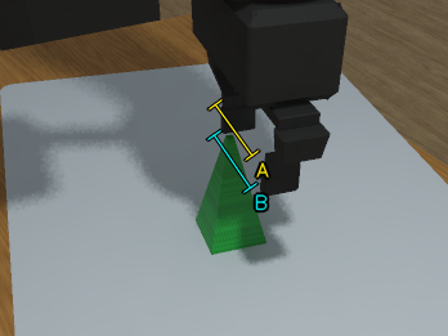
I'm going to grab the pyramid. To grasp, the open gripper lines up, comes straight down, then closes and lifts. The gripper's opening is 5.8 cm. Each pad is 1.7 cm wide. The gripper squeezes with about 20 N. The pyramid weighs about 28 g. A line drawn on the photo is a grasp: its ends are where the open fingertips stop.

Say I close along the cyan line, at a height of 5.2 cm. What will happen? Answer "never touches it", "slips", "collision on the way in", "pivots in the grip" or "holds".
holds
